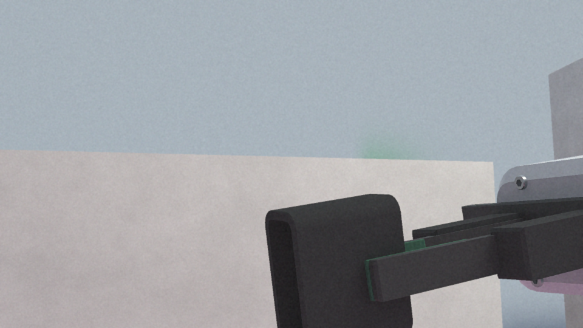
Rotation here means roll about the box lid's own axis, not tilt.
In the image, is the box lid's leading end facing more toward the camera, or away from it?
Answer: toward

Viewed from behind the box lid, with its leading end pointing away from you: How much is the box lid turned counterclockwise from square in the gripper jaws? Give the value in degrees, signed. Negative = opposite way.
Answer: +5
